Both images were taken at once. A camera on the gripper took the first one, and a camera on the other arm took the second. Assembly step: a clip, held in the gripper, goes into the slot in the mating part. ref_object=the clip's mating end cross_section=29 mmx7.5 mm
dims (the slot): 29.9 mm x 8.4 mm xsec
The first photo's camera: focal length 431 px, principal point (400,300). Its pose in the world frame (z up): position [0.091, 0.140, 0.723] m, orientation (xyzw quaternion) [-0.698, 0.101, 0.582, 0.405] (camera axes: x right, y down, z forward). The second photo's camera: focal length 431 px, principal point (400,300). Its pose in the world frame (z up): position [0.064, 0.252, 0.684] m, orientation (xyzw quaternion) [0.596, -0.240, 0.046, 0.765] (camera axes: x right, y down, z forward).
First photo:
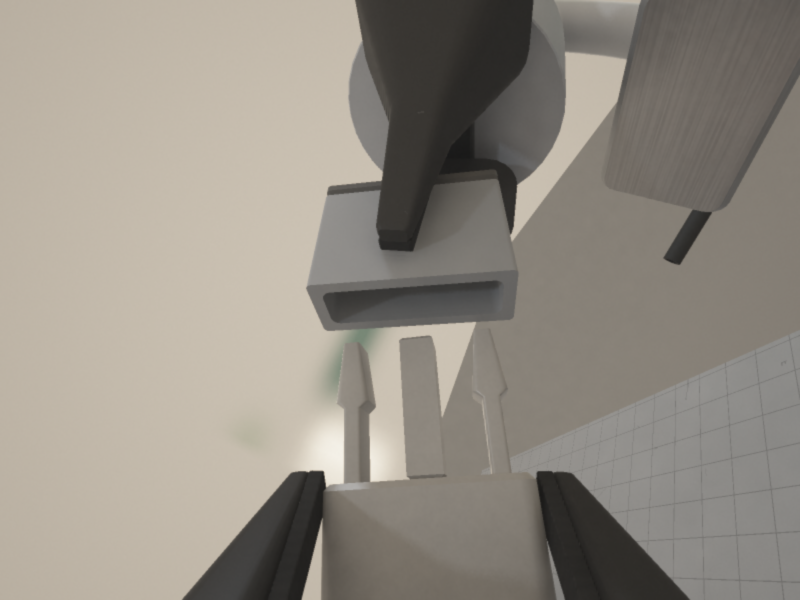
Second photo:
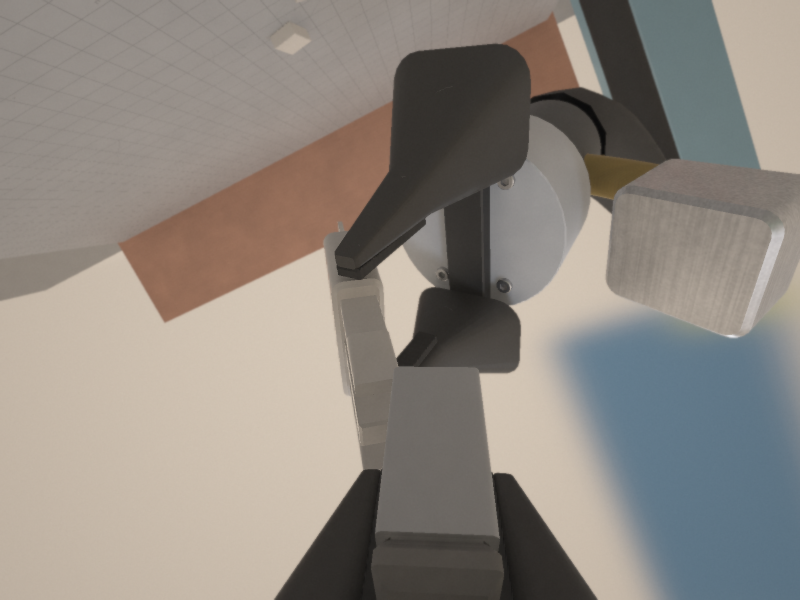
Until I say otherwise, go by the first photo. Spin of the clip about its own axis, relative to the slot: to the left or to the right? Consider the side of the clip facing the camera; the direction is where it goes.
Left

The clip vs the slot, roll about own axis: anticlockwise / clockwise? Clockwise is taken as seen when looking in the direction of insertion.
Anticlockwise

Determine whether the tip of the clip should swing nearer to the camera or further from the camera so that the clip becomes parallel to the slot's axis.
Further

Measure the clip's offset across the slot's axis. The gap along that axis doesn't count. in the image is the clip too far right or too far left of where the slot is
too far right

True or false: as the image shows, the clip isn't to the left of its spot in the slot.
True

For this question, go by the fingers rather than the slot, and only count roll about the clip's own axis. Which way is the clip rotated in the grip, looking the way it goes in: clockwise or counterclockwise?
counterclockwise

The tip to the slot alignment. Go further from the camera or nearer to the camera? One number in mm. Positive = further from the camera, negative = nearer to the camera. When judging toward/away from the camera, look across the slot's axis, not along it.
-9.4

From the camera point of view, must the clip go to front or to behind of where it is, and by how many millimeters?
To front, 9.4 mm

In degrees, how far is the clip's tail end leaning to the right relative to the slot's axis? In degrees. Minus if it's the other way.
+4

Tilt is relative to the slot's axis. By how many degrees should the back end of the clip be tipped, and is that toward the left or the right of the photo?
4°, toward the left.
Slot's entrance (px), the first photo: (413,303)
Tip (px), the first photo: (417,342)
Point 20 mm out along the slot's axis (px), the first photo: (412,413)
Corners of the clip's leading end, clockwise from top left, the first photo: (343,343), (490,327), (489,341), (354,355)
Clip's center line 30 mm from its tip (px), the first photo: (431,527)
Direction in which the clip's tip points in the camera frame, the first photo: [-0.05, -0.91, 0.42]
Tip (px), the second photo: (381,433)
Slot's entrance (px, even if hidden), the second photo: (436,442)
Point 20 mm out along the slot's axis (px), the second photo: (435,361)
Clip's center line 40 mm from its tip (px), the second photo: (353,302)
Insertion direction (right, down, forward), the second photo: [-0.07, 0.56, -0.83]
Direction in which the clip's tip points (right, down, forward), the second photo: [0.21, 0.57, -0.80]
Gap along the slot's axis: 1.5 mm
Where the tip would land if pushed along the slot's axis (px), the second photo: (380,441)
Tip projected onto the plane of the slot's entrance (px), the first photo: (417,335)

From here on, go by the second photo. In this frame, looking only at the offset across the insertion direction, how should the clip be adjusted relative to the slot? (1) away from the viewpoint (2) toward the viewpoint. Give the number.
2
